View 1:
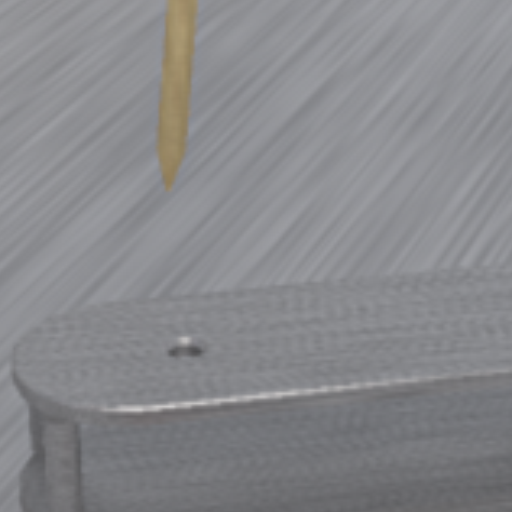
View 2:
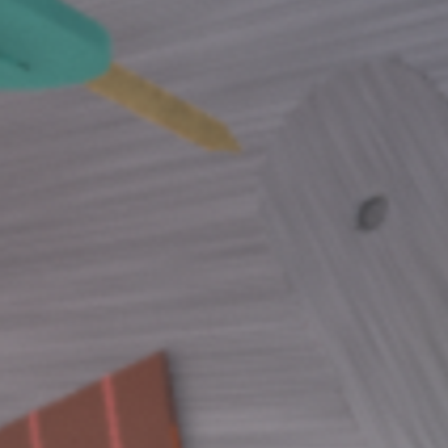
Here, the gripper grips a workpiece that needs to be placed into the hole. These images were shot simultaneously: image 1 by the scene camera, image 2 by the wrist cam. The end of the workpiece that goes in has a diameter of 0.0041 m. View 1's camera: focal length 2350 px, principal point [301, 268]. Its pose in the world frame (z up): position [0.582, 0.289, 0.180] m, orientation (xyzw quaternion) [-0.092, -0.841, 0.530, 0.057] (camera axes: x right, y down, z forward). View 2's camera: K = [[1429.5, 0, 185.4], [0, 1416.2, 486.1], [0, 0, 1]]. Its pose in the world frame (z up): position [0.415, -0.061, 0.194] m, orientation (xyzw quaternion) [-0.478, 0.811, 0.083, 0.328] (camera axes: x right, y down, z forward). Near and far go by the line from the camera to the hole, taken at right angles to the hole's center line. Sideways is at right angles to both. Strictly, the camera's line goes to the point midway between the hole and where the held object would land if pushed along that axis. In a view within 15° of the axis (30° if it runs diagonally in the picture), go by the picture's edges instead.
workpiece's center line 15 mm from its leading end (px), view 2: [176, 115]
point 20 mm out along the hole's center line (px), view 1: [182, 221]

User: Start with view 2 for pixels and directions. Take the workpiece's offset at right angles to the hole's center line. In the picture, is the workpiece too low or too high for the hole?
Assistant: It's too low in the picture.

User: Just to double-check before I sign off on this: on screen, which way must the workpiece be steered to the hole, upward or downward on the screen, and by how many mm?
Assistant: Upward, 2 mm

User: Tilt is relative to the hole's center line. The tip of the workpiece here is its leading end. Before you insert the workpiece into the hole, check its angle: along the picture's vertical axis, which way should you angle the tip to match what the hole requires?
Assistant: Down
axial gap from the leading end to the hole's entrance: 26 mm
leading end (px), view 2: [240, 149]
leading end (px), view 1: [167, 191]

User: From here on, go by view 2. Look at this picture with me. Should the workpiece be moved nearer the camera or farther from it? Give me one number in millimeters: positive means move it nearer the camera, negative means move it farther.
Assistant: +4 mm
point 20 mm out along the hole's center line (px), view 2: [293, 162]
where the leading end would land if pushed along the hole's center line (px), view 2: [343, 213]

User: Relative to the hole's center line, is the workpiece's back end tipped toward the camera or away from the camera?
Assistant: toward

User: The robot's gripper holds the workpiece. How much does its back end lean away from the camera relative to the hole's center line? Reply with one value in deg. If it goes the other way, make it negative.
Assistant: -5
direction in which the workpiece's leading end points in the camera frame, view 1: [-0.09, 0.91, 0.40]
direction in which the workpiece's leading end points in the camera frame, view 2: [0.57, 0.10, 0.82]
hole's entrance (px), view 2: [368, 210]
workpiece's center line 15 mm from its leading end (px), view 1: [175, 88]
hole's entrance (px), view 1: [185, 347]
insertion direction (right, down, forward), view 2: [0.61, 0.18, 0.77]
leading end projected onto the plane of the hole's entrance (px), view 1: [172, 360]
